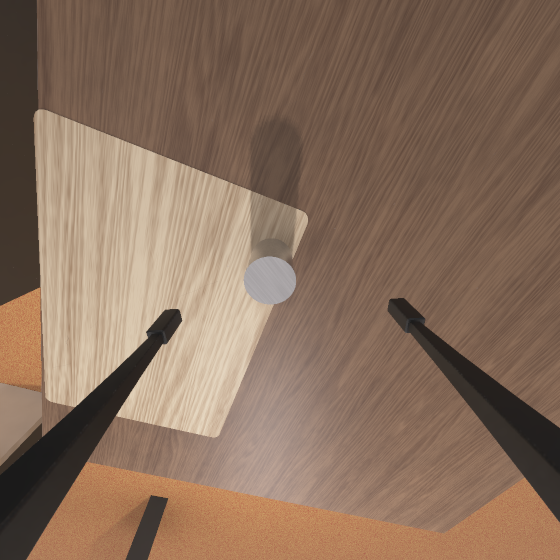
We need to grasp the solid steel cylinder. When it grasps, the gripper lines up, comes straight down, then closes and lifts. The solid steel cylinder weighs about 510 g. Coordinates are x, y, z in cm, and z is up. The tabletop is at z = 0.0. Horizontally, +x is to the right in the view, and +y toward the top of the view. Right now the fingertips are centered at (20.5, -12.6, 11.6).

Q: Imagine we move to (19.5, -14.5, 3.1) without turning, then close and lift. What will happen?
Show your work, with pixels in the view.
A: Open fingertips: (211, 279) and (328, 274)
Their height above the table: 3.1 cm
Way in: clear.
The fingers overlap it by 2.3 cm from their tips.
Width at the pads: 3.8 cm
Once gripped, the pads press on it about 10° from head-on.
Weight: about 510 g
Center of mass: (270, 268), 0.6 cm horizontally from the middle of where it's gripped
The pads can hold that.
Answer: It's held firmly, and lifts cleanly.
